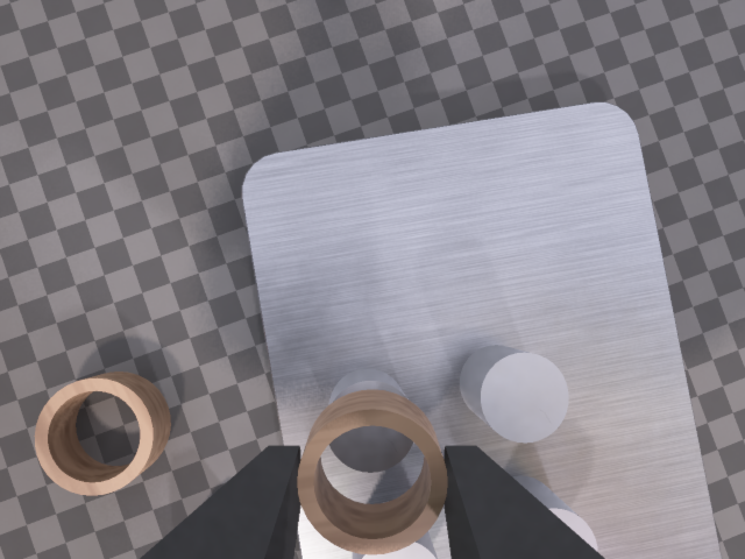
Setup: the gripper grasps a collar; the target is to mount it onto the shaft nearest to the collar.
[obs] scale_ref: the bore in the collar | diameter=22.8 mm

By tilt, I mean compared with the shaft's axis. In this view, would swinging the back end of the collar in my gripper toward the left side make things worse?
Yes
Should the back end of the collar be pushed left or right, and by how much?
Right, 2.6°
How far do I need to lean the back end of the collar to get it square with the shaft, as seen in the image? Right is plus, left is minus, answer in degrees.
2.6°
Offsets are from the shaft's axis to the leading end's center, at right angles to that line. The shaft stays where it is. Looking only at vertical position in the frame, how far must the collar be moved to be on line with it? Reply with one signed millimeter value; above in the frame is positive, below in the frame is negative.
+5.5 mm
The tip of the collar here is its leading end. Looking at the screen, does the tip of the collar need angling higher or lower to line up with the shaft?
Lower
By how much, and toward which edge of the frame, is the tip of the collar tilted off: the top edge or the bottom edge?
7.2° toward the top edge
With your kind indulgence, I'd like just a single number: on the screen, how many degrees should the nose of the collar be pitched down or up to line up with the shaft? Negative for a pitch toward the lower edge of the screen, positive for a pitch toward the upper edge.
-7.2°
